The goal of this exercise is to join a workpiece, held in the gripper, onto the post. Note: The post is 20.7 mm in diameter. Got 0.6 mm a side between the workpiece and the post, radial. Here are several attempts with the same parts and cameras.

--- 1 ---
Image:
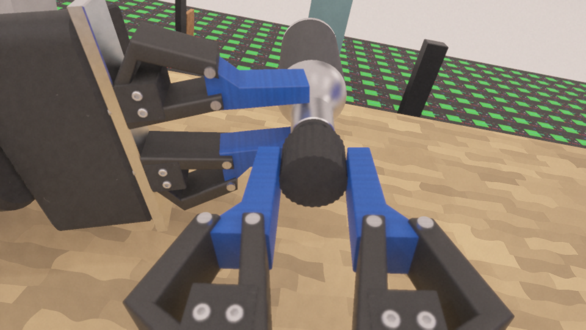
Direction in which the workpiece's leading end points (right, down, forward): [0.06, -0.63, 0.77]

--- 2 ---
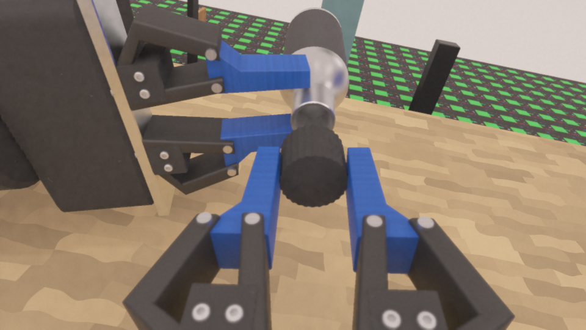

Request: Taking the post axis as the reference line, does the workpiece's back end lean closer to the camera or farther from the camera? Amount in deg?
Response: 0°
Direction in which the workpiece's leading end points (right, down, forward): [0.01, -0.63, 0.77]

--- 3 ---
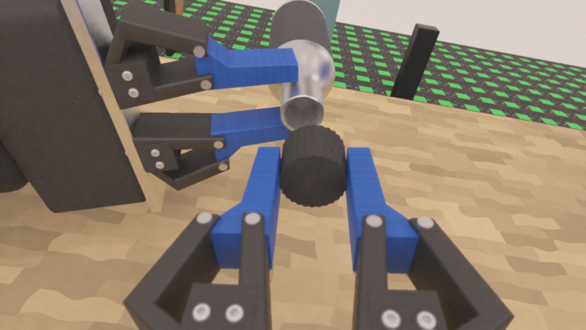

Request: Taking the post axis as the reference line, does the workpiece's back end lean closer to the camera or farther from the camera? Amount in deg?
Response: Closer, 2°
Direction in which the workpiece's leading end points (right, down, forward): [0.06, -0.63, 0.77]

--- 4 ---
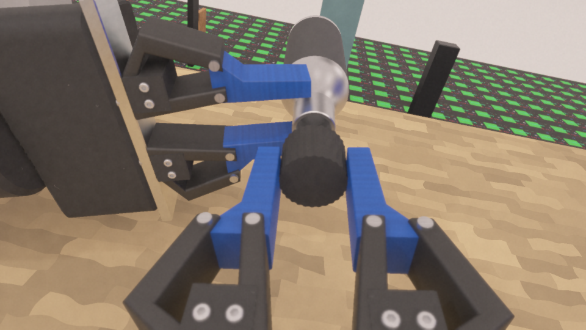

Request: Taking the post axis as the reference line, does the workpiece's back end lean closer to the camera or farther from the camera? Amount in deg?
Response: 0°
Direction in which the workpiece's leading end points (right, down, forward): [0.06, -0.63, 0.77]
